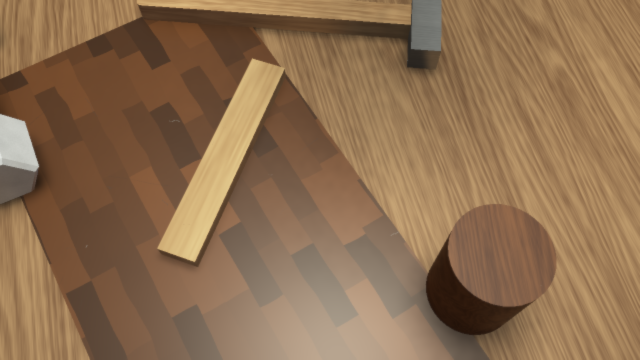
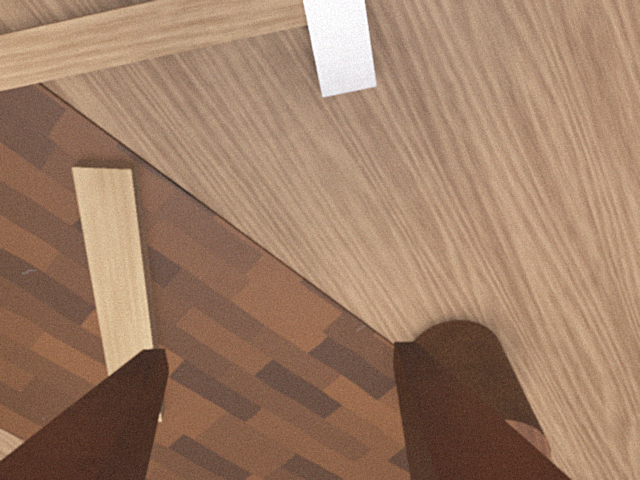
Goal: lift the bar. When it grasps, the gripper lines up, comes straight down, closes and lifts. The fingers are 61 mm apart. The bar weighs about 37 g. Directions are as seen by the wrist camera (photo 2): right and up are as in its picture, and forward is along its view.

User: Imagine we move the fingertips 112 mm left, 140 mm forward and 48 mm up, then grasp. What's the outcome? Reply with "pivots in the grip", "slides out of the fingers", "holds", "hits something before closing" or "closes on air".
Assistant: holds
